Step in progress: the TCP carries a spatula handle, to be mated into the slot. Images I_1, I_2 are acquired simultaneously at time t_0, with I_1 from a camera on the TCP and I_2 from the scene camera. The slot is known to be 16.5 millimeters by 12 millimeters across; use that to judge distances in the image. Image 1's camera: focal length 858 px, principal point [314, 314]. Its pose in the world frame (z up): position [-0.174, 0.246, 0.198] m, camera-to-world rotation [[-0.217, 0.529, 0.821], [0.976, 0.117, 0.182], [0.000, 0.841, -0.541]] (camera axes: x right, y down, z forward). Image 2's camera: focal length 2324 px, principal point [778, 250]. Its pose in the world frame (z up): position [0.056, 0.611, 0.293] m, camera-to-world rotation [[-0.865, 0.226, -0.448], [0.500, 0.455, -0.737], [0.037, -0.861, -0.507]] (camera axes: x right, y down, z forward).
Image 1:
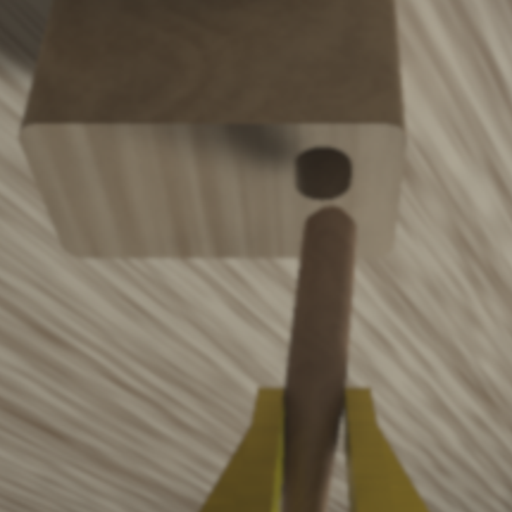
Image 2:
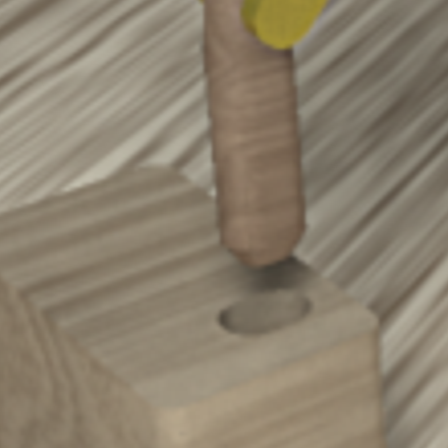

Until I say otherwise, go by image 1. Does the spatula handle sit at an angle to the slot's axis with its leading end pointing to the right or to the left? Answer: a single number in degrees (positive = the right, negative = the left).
5
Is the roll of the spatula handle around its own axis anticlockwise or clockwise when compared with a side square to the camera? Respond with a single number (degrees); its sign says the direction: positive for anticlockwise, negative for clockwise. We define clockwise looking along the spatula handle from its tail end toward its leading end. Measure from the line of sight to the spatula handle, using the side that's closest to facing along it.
3
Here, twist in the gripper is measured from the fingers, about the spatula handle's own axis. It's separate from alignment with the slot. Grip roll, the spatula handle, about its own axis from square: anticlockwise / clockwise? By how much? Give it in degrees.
0°
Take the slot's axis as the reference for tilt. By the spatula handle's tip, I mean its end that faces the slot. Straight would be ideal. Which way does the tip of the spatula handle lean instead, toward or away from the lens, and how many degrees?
Away from the lens, 3°
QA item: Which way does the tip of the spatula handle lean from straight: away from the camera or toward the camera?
The tip leans 3° away from the camera.
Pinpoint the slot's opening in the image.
[322, 174]
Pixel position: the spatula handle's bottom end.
[331, 220]
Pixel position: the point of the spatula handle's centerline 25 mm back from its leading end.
[321, 324]
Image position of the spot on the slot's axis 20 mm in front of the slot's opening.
[323, 252]
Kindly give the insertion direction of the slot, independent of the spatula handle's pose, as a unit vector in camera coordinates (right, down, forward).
[0.00, -0.84, 0.54]
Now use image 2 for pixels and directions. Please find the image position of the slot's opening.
[265, 312]
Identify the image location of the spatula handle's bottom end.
[265, 256]
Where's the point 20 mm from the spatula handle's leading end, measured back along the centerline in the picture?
[256, 146]
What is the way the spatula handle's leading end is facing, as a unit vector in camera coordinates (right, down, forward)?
[-0.02, 0.91, 0.42]
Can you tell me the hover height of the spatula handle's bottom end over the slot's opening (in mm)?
12
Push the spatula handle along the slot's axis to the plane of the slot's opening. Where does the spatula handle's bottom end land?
[270, 316]
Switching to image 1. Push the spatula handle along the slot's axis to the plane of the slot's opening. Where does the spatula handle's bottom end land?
[331, 174]
